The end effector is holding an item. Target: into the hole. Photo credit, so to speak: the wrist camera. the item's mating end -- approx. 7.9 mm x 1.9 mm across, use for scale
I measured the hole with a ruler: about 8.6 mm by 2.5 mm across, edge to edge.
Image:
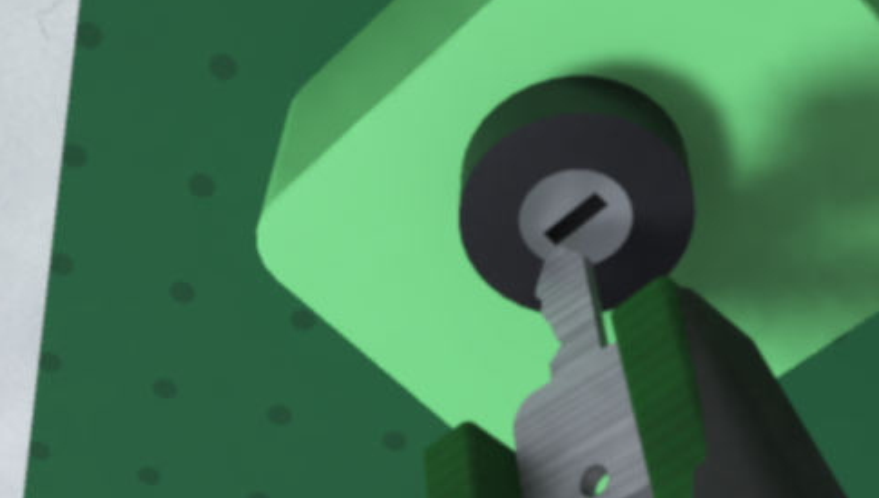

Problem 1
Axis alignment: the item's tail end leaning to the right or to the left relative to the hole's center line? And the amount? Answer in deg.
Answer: right, 6 degrees

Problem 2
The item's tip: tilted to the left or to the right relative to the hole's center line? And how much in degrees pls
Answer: left, 6 degrees

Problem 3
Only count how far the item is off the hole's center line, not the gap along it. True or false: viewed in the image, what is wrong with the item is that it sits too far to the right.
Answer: False

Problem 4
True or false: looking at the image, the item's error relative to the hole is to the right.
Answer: False

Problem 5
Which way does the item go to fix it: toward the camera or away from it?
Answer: Toward the camera, 3.2 mm.

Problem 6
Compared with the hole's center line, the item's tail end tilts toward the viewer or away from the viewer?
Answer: away

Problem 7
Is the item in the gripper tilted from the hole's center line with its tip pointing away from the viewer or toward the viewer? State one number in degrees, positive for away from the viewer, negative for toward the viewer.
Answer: -18
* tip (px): [558, 255]
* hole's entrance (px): [575, 219]
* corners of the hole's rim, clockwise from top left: [542, 233], [595, 191], [608, 204], [556, 245]
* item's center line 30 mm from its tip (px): [595, 453]
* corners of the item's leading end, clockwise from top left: [546, 257], [560, 247], [570, 253], [555, 263]
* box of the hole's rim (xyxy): [542, 191, 608, 245]
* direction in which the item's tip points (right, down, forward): [-0.04, -0.82, 0.58]
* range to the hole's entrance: 19.5 cm
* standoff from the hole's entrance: 0.31 cm
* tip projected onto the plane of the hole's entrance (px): [557, 242]
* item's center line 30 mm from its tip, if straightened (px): [563, 398]
